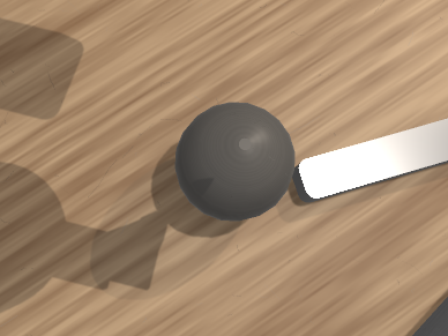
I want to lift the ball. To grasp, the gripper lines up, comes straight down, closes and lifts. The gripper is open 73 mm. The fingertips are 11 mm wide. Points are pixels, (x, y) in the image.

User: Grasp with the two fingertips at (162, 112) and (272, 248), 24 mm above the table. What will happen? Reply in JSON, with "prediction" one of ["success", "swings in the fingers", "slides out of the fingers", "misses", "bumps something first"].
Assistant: {"prediction": "success"}
